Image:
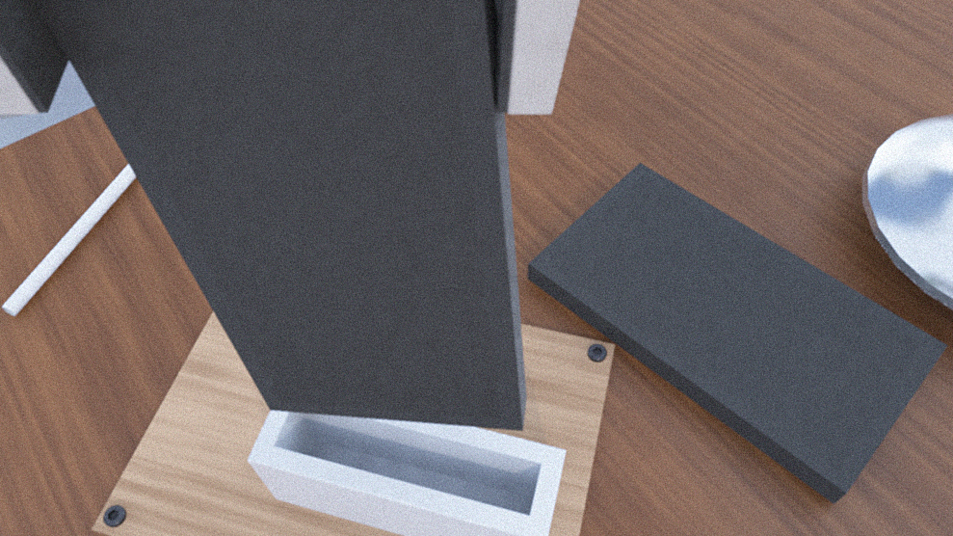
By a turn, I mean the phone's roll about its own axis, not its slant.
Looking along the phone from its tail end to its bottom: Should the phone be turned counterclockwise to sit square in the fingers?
Yes
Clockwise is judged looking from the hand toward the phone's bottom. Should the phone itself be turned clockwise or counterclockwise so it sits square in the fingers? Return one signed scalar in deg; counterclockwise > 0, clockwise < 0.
9
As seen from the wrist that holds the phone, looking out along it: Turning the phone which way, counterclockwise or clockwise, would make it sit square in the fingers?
Counterclockwise
